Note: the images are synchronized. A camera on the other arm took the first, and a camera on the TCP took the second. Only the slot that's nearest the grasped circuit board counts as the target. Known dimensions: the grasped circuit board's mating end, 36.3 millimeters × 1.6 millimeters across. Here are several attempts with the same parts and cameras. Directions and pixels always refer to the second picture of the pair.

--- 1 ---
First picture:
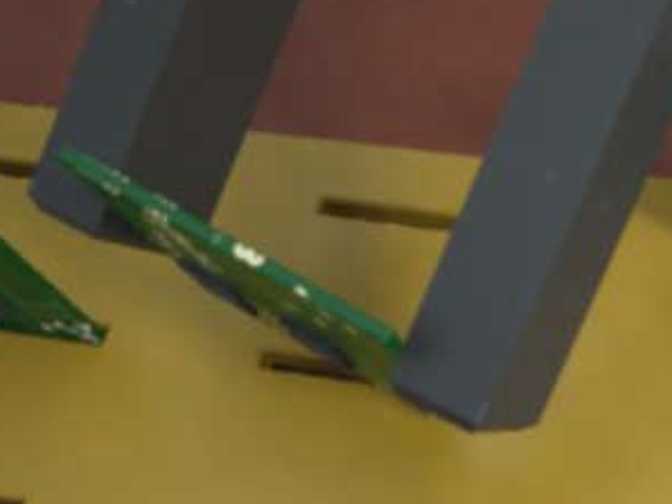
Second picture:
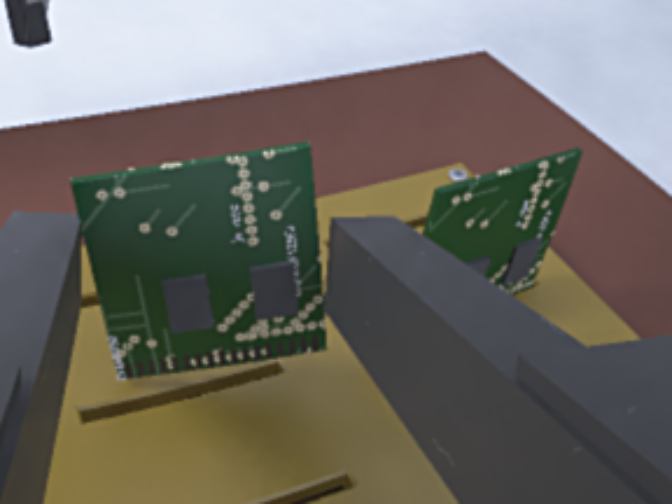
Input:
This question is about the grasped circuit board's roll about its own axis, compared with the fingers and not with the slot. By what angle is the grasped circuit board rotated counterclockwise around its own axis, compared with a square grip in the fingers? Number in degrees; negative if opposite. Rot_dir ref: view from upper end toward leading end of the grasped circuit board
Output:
-1
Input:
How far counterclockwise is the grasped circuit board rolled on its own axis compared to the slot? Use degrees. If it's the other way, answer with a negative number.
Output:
-19
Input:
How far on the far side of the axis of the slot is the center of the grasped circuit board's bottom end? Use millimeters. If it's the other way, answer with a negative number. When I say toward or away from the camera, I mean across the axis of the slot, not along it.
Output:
2.9
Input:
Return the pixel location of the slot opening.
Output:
(185,390)
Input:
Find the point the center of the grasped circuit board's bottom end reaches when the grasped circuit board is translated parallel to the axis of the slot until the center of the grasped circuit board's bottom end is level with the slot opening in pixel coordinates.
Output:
(219,382)

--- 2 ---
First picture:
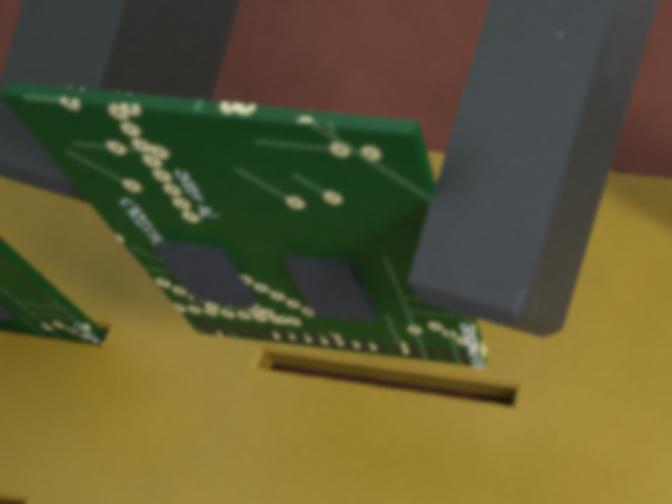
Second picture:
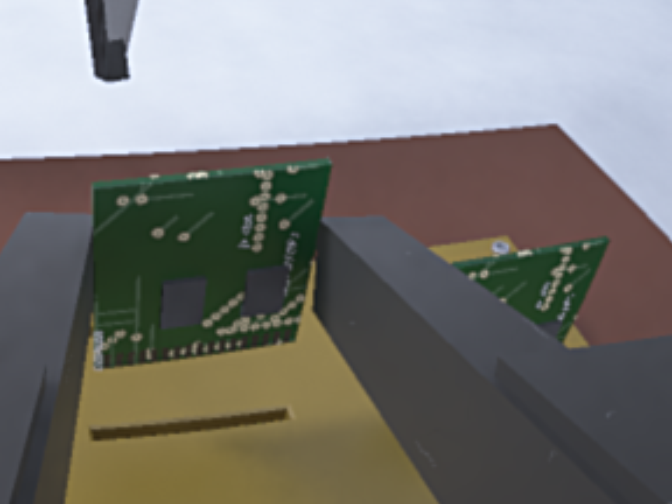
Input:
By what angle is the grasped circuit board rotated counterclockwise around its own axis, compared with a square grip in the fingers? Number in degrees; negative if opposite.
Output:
11
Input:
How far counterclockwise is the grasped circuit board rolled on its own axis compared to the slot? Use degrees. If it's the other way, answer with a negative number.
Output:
2
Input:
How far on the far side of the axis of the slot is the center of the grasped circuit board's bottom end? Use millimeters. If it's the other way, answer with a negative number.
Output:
3.5
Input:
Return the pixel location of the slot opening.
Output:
(193,424)
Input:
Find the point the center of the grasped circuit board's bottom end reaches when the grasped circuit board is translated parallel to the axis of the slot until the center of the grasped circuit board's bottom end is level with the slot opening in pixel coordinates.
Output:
(188,409)

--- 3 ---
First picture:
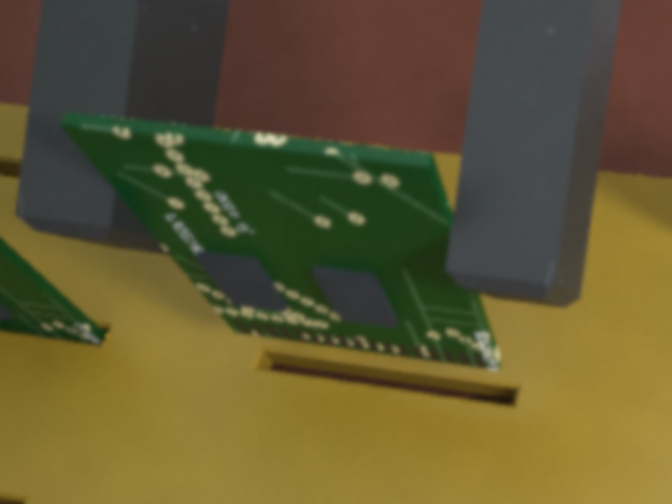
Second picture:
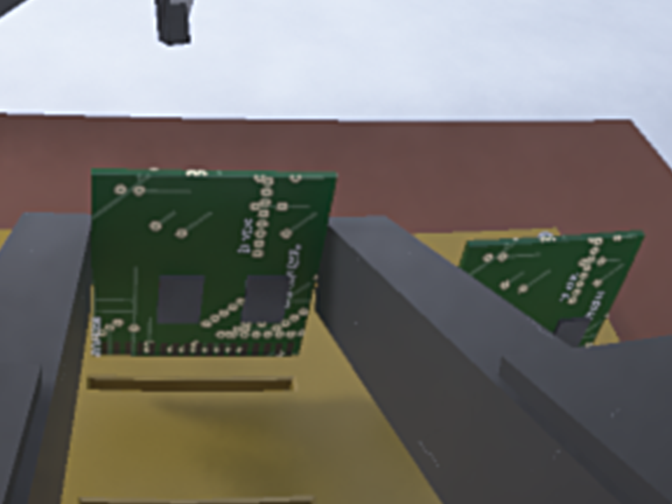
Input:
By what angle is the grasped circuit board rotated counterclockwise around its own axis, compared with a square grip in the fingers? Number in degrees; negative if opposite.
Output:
0
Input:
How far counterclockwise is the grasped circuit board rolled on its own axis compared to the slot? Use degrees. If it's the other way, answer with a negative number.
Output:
0
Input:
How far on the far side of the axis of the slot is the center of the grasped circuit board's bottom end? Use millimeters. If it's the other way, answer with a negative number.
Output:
0.0
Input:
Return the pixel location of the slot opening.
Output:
(192,384)
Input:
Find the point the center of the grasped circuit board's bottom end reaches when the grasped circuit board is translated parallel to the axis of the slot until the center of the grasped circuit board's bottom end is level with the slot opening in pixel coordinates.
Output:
(192,384)

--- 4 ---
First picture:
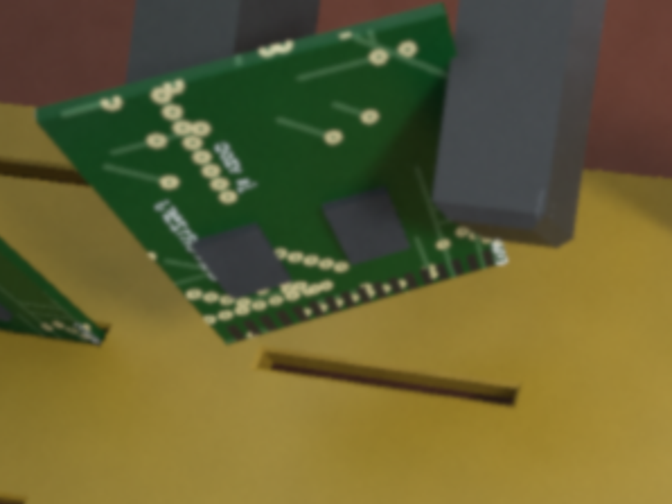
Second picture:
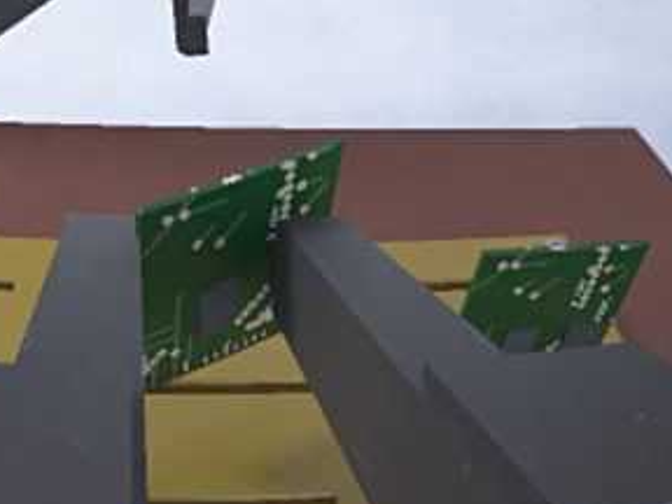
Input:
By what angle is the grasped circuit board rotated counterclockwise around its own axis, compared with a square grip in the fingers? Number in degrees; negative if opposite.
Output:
29
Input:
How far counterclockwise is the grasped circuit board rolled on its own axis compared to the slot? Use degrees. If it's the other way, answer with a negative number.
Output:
29
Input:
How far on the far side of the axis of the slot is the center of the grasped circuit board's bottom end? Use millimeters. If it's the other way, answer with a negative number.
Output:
-4.0
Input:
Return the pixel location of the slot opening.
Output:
(221,387)
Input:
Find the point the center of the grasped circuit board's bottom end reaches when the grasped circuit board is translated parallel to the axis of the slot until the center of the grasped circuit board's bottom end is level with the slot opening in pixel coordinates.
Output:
(218,403)

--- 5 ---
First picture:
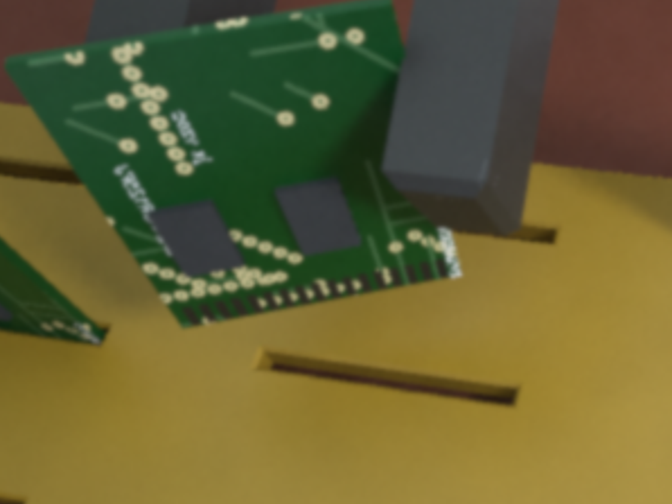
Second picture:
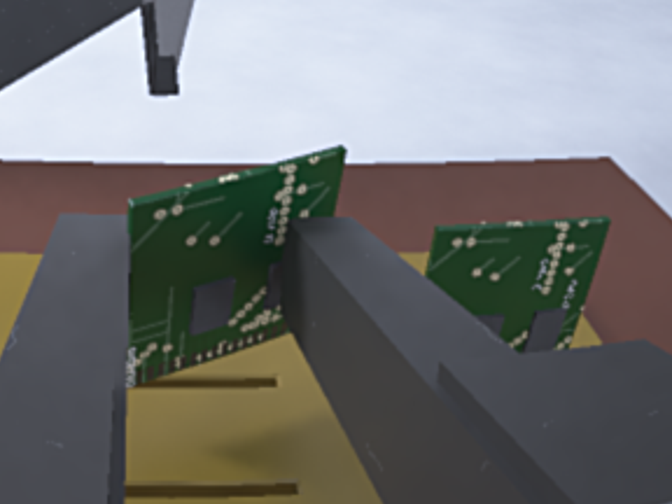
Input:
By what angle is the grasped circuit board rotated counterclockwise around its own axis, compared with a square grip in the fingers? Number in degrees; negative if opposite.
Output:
24
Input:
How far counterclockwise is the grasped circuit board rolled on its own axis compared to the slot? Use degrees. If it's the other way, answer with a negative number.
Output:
24
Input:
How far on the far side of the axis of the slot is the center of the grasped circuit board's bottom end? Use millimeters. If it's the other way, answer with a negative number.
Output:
-4.1
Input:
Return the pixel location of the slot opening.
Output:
(179,381)
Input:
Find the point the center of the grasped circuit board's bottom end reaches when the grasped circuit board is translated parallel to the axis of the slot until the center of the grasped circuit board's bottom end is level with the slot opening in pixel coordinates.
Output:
(215,399)
